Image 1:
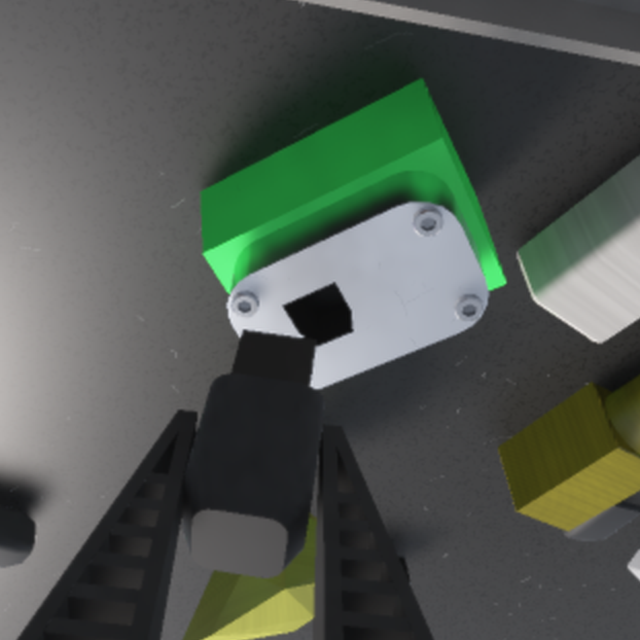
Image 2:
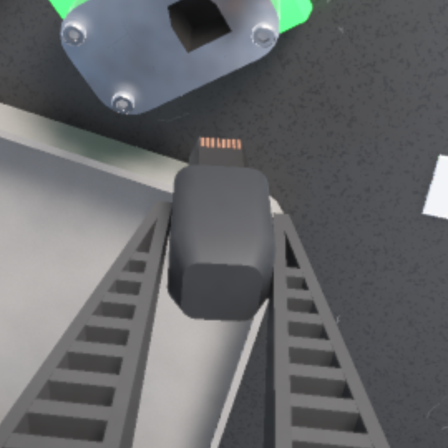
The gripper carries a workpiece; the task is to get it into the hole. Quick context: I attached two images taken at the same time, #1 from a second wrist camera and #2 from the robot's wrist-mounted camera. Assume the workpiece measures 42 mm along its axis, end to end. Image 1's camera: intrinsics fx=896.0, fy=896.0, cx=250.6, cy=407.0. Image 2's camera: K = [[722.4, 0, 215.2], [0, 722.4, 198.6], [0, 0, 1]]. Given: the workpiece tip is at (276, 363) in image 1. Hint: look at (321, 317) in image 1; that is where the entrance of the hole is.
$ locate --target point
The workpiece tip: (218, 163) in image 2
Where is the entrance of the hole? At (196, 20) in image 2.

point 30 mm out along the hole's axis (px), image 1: (320, 398)
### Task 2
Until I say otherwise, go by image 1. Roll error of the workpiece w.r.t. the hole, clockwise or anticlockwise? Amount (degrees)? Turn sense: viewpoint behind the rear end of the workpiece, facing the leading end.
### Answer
clockwise, 34 deg
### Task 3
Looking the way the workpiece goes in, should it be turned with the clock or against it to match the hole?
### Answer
Against it
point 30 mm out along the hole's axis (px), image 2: (183, 78)
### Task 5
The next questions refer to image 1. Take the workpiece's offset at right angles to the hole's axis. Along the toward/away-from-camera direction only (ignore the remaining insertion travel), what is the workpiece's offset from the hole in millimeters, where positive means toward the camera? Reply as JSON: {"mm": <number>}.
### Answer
{"mm": 14.9}
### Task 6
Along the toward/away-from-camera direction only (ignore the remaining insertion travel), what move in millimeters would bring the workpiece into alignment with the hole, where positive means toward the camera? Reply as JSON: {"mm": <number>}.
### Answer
{"mm": -14.9}
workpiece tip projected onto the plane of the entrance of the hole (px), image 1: (286, 254)
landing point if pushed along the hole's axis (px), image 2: (228, 75)
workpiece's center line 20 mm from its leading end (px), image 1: (260, 440)
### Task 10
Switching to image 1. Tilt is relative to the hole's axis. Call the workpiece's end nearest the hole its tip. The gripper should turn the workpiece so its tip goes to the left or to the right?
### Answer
So the tip goes to the left.
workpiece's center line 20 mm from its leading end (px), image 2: (219, 218)
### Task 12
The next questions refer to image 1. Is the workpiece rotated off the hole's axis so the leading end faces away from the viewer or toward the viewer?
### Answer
toward
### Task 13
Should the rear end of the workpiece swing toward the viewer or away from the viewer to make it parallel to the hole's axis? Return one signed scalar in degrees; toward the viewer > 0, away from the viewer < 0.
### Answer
3
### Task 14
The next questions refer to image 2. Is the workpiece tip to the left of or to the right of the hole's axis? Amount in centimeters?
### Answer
right, 1.04 cm
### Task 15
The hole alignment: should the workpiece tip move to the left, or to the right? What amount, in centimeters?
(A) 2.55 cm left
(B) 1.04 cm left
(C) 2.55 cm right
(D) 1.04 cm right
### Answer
B
